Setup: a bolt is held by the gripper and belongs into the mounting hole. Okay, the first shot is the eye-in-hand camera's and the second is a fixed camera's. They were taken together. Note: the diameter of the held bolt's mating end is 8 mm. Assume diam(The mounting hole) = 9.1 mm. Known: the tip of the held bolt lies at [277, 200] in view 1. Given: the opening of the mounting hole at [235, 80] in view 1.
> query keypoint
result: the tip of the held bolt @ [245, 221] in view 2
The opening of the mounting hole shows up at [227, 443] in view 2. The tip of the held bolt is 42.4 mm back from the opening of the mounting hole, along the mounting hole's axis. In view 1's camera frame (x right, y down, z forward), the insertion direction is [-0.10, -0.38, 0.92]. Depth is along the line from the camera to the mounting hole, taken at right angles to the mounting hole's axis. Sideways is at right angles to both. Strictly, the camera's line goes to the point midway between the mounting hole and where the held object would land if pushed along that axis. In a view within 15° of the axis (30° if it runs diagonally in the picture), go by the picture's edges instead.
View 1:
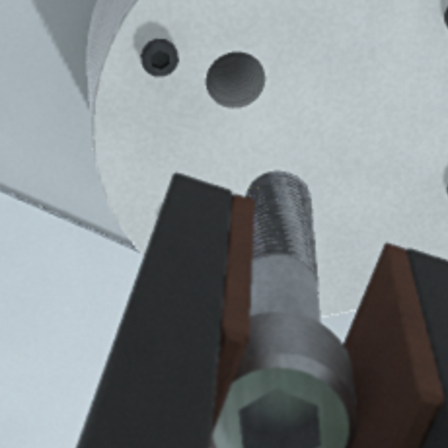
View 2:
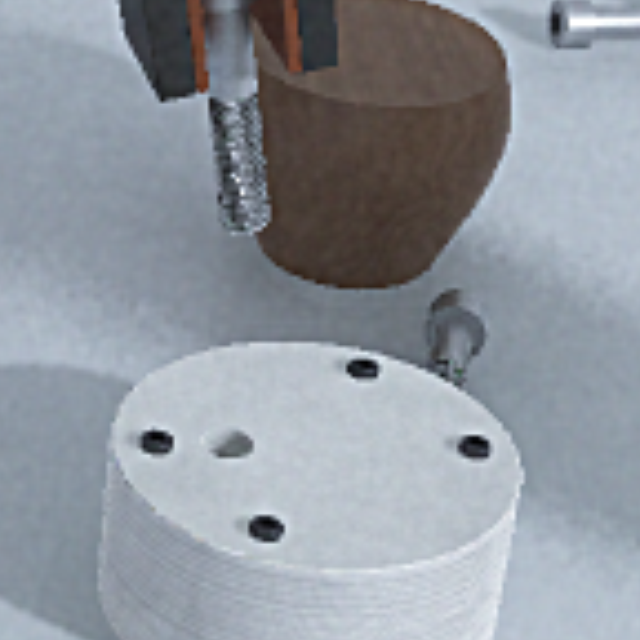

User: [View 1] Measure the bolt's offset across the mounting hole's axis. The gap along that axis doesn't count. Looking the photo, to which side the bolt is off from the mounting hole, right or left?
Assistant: Left
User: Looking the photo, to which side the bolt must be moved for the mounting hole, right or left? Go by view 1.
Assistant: Right
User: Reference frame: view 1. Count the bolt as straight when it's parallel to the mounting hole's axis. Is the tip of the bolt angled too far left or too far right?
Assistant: Too far right
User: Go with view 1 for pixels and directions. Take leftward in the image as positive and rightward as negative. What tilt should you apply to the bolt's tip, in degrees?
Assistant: 7.8°
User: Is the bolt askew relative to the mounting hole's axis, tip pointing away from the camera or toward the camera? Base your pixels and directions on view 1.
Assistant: away
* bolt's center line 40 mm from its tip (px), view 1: [279, 375]
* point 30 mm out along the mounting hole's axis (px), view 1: [269, 160]
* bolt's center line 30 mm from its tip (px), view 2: [228, 52]
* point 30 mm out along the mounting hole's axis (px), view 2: [244, 288]
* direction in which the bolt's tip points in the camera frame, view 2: [0.09, 0.80, 0.60]
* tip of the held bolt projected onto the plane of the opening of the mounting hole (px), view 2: [220, 443]
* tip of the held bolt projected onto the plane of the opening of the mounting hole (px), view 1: [228, 78]
